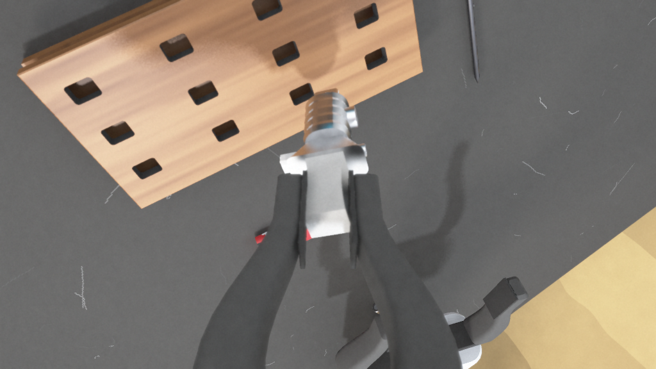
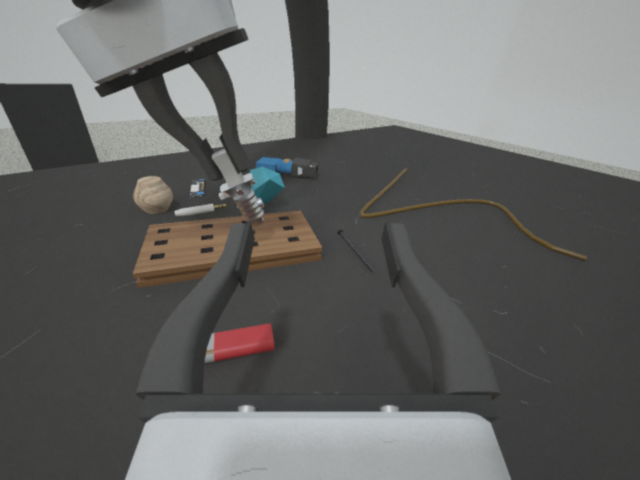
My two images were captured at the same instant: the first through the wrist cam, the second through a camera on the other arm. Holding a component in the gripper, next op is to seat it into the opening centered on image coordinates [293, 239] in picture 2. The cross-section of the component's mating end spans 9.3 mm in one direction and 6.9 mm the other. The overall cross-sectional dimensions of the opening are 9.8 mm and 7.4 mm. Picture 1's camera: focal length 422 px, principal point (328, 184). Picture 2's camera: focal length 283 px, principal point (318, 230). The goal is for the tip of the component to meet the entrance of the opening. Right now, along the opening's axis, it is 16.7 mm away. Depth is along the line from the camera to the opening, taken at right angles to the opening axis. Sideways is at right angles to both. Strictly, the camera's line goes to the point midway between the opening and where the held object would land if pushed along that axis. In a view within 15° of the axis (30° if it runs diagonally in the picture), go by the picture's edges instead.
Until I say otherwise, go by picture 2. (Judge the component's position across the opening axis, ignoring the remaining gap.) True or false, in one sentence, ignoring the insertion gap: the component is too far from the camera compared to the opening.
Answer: False, it is not too far from the camera.
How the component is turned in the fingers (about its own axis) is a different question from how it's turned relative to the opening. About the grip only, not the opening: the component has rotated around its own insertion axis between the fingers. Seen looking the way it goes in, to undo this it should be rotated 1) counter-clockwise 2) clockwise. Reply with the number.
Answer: 2
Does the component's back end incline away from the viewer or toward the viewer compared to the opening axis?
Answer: Toward
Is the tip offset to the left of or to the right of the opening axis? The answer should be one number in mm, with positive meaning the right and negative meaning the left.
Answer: -28.5
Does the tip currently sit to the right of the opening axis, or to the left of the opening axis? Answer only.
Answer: Left
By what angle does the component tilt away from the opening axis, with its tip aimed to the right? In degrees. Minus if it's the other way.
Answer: 21
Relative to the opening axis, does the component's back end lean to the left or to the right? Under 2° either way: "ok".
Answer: Left
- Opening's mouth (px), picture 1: (376, 58)
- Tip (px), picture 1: (327, 97)
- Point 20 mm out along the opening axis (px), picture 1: (398, 78)
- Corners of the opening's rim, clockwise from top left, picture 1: (363, 55), (384, 45), (388, 61), (367, 71)
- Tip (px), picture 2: (258, 223)
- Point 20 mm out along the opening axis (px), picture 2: (293, 218)
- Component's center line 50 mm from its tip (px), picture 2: (229, 168)
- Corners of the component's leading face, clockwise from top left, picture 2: (253, 223), (263, 219), (264, 223), (253, 227)
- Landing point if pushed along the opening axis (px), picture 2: (259, 240)
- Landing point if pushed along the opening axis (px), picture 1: (313, 79)
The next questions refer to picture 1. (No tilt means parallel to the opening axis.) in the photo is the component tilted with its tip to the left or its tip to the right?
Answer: right
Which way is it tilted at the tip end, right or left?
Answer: right
